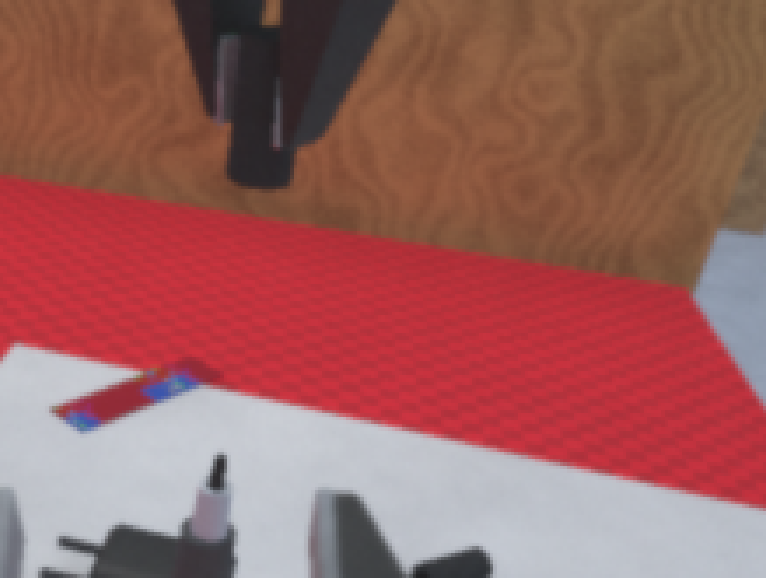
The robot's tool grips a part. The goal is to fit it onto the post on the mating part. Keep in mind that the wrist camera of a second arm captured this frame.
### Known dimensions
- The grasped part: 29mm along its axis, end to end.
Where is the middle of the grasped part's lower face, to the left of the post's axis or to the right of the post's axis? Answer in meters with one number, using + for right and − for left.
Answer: -0.0016
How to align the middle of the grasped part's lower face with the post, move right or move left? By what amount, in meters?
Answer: 0.0016 m right
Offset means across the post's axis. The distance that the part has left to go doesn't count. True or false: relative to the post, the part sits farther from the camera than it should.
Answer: True
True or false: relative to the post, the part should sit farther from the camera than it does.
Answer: False
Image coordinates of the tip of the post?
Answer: (221, 456)
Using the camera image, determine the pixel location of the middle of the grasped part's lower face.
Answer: (258, 178)
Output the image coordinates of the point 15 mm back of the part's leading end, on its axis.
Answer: (268, 104)
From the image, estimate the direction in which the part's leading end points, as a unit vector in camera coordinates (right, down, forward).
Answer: [-0.09, 0.85, 0.51]
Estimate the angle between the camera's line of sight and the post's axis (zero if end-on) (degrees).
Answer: 58
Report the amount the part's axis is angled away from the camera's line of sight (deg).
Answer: 71
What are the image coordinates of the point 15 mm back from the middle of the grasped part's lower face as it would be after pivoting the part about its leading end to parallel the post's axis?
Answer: (270, 104)
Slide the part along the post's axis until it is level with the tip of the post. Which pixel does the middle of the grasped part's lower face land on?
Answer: (216, 441)
